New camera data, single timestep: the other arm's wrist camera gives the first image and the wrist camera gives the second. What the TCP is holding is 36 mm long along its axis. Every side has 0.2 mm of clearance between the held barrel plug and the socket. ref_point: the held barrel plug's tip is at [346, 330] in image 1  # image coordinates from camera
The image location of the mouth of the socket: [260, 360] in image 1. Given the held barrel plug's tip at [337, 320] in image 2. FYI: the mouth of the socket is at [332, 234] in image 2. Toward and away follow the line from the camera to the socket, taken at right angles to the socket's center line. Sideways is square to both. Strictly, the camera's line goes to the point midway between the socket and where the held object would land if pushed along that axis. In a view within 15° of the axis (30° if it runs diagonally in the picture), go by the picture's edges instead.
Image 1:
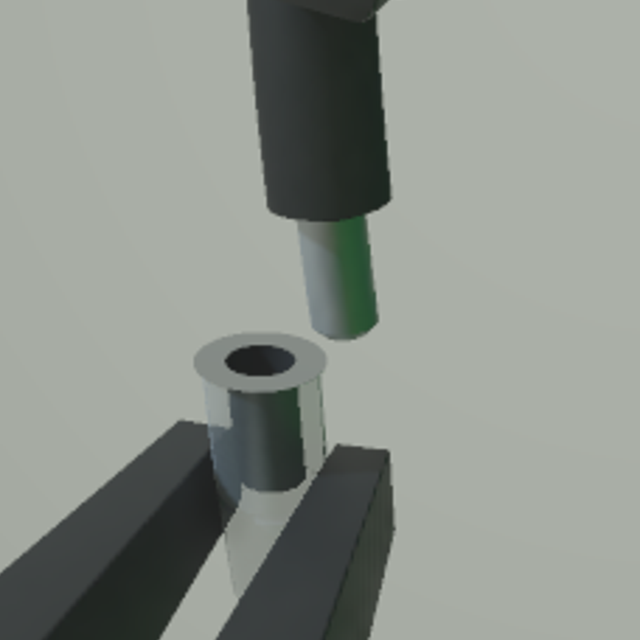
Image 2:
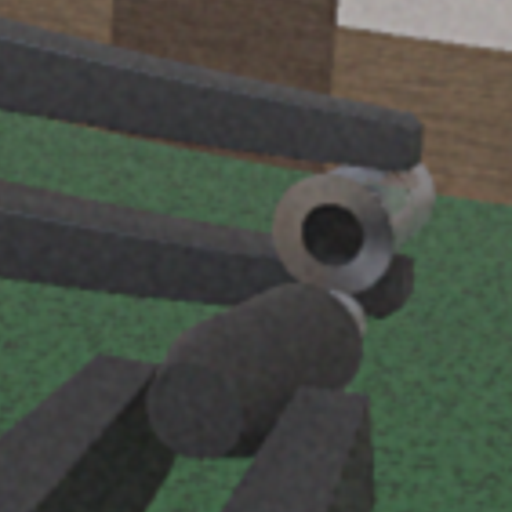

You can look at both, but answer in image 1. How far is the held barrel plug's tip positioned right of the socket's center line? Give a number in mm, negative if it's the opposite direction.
+7.1
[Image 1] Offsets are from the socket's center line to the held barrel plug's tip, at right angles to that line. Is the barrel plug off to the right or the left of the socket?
It's off to the right.
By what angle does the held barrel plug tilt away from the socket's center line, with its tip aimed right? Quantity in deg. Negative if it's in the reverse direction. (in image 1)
+5
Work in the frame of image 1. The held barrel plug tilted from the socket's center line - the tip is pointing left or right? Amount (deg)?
right, 5°
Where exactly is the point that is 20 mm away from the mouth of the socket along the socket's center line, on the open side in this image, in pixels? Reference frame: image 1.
[246, 121]
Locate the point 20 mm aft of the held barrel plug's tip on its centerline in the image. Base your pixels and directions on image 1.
[318, 86]
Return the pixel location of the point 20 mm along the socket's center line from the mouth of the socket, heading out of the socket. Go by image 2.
[265, 283]
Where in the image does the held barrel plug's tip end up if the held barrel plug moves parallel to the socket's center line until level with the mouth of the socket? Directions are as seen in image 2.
[345, 312]
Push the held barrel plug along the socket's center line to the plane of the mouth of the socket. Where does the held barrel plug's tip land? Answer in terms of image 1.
[348, 363]
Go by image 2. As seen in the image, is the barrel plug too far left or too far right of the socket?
Too far right
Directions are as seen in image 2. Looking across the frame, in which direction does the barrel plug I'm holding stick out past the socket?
To the right.
